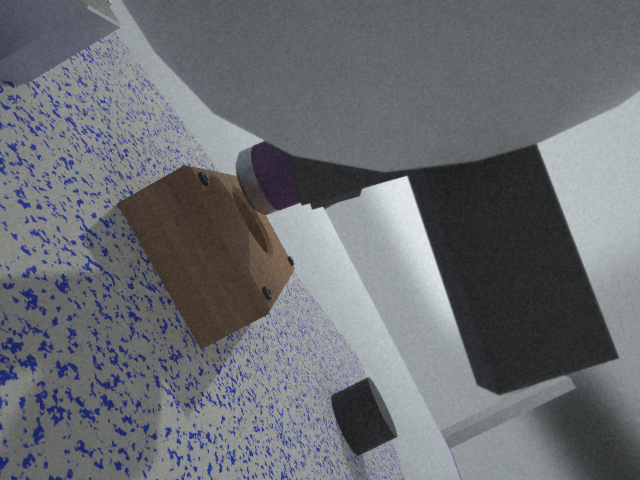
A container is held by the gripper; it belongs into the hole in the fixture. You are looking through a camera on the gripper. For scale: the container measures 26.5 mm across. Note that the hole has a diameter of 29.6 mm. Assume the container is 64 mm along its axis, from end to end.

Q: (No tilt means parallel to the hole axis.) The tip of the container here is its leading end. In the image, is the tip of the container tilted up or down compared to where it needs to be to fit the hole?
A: up

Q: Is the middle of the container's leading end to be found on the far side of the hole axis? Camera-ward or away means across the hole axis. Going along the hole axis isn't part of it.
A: No

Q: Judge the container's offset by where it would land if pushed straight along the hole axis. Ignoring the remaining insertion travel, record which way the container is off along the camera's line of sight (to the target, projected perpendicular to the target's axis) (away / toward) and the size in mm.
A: Toward, 11.0 mm

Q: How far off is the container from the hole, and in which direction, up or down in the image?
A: 13.4 mm up

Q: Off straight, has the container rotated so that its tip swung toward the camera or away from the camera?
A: Away from the camera

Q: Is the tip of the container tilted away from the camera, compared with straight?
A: Yes
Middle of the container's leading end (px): [250, 184]
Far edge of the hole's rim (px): [258, 217]
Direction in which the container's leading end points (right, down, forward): [-0.92, 0.31, 0.25]
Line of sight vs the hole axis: 79°
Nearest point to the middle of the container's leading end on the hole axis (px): [270, 211]
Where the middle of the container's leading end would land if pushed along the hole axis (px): [232, 194]
